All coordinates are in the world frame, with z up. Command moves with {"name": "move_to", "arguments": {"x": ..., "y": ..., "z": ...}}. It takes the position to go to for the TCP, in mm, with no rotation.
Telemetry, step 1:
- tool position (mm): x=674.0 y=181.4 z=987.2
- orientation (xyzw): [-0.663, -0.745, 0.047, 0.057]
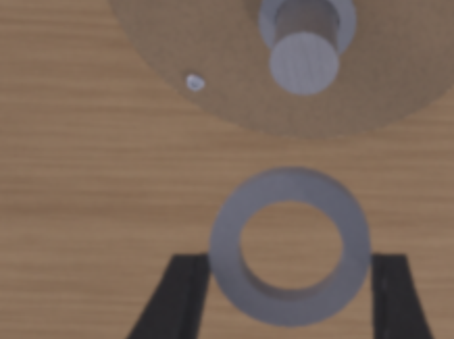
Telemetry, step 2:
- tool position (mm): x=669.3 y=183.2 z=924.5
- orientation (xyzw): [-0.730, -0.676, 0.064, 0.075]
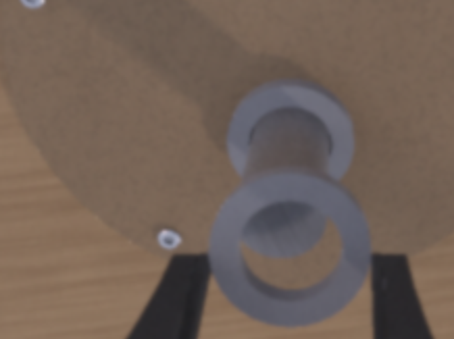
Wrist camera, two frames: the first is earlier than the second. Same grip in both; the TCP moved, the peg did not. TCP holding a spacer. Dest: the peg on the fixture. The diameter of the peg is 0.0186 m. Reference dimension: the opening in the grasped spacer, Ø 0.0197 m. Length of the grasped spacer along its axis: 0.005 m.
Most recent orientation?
[-0.730, -0.676, 0.064, 0.075]
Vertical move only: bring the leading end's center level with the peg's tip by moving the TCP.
{"name": "move_to", "arguments": {"x": 669.3, "y": 183.2, "z": 918.8}}
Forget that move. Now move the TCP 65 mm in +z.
{"name": "move_to", "arguments": {"x": 669.3, "y": 183.2, "z": 989.5}}
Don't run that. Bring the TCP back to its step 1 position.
{"name": "move_to", "arguments": {"x": 674.0, "y": 181.4, "z": 987.2}}
